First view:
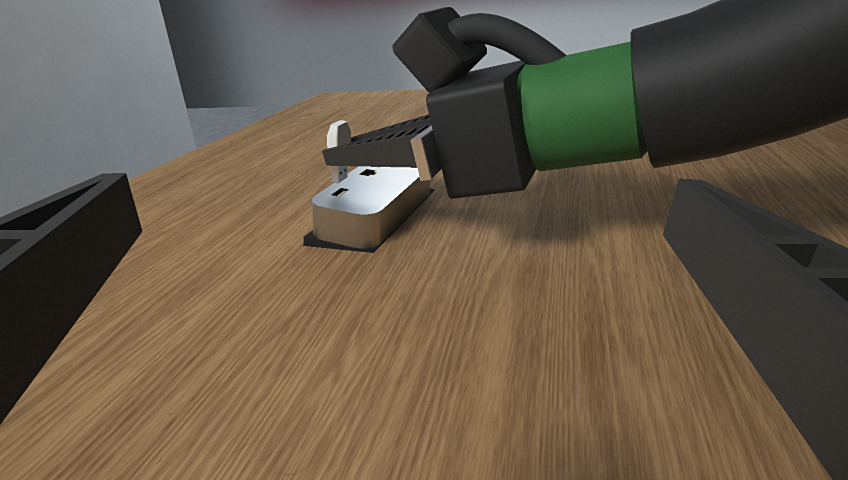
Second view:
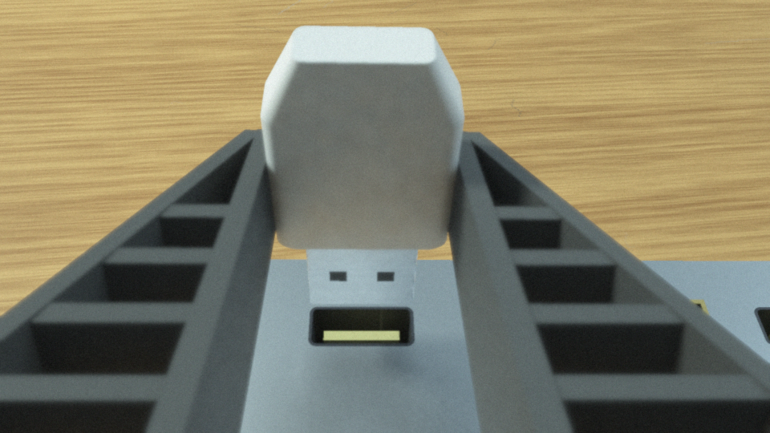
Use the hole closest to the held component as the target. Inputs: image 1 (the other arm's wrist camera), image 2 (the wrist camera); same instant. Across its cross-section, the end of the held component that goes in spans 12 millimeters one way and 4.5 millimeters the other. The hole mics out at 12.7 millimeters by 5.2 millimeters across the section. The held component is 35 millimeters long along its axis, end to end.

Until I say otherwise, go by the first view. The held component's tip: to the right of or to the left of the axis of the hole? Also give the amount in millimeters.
0.0 mm
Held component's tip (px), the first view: (339, 179)
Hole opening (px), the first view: (340, 192)
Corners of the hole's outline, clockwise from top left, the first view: (331, 195), (341, 188), (348, 189), (338, 196)
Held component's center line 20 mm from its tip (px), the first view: (339, 148)
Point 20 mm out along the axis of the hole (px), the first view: (339, 161)
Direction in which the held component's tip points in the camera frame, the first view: [-0.06, 0.89, 0.46]
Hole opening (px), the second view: (361, 326)
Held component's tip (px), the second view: (361, 289)
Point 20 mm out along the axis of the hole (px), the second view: (361, 224)
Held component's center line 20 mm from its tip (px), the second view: (362, 171)
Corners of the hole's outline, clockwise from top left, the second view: (312, 309), (410, 309), (411, 343), (310, 343)
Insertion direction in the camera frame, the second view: [-0.03, 0.66, 0.75]
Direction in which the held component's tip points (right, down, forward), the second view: [-0.03, 0.66, 0.76]
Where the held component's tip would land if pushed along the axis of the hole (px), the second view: (361, 326)
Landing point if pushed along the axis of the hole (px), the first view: (340, 192)
